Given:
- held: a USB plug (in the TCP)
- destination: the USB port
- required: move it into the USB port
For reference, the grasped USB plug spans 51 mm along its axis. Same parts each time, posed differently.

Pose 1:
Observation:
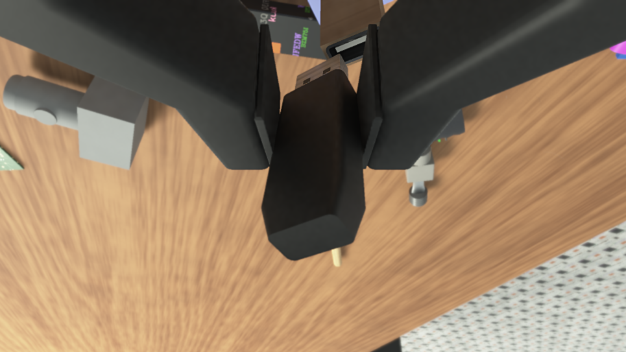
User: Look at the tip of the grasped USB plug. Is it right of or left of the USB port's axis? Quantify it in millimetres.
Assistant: Left, 8.5 mm
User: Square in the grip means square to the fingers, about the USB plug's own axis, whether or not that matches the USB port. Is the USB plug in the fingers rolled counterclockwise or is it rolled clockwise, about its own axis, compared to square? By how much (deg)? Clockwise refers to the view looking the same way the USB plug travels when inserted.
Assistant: Counterclockwise, 30 deg
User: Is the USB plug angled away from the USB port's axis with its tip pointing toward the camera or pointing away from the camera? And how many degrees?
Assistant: Away, 9 deg
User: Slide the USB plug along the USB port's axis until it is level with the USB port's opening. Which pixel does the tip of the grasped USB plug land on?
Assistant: (322, 62)
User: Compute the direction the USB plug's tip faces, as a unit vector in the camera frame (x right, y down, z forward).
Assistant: [0.04, -0.70, 0.72]

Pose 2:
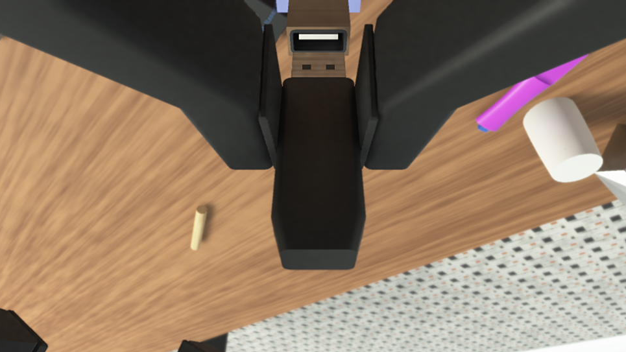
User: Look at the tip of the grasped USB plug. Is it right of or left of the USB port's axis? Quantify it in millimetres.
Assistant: 0.0 mm
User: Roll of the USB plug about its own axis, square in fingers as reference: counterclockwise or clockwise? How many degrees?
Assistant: 0 deg
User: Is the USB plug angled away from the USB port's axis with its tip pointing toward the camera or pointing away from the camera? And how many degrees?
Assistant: 0 deg
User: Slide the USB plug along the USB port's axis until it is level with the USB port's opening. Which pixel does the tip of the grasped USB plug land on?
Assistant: (318, 41)
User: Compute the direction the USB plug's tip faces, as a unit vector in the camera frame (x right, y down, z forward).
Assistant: [0.00, -0.81, 0.59]

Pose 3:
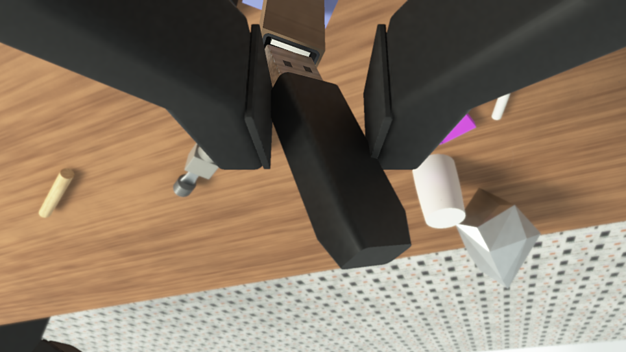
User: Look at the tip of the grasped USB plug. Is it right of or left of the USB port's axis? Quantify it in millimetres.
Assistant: Left, 0.7 mm
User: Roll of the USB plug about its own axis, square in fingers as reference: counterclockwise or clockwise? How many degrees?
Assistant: Clockwise, 32 deg
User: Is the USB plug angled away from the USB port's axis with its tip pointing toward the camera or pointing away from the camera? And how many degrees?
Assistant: Toward, 2 deg
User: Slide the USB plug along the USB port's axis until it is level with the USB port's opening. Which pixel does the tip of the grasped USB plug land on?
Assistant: (286, 48)
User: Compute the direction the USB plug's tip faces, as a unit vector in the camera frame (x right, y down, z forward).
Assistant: [-0.33, -0.80, 0.50]

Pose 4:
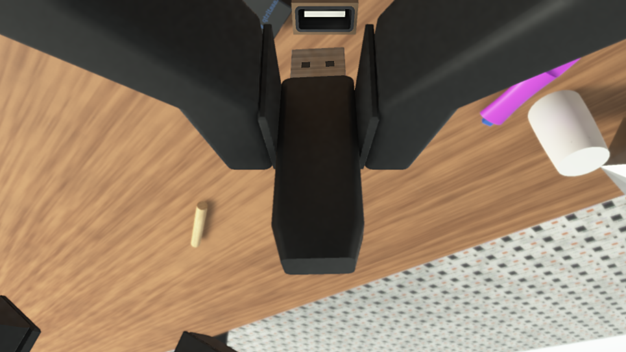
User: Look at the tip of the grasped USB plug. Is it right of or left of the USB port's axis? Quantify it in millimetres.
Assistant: Left, 1.6 mm
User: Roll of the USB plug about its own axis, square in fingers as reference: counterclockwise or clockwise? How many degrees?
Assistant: Counterclockwise, 3 deg
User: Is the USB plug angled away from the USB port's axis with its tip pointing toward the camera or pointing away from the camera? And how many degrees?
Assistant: Toward, 4 deg
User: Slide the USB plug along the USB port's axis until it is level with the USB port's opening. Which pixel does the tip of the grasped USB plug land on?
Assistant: (318, 34)
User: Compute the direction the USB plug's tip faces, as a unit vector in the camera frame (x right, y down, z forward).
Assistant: [0.00, -0.84, 0.54]

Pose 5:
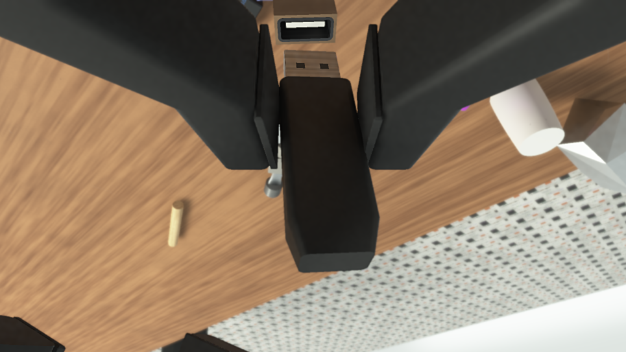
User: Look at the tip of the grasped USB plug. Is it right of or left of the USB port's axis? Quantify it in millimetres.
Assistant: 0.0 mm
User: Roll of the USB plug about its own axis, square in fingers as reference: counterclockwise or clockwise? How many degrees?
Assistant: Clockwise, 7 deg
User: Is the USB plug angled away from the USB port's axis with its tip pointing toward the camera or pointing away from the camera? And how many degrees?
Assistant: 0 deg
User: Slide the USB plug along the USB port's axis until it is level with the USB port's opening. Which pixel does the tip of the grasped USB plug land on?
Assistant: (305, 30)
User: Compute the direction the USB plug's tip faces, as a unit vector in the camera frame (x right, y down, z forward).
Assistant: [-0.10, -0.82, 0.56]
